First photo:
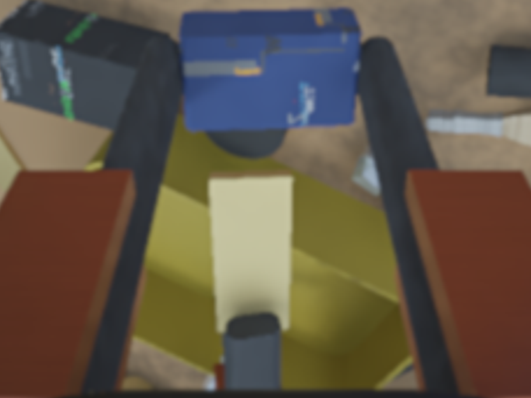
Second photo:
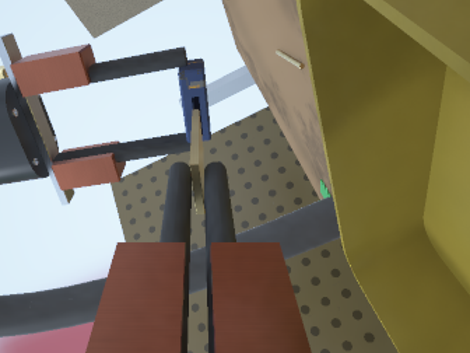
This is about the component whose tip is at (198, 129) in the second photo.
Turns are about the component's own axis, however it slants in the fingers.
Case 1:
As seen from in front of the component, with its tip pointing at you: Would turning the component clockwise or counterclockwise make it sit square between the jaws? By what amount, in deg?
6 degrees counterclockwise
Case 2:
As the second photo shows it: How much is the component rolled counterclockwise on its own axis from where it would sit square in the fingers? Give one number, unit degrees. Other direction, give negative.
6
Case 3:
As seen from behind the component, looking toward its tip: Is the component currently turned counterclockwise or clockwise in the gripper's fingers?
Counterclockwise
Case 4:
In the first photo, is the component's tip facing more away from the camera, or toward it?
Toward
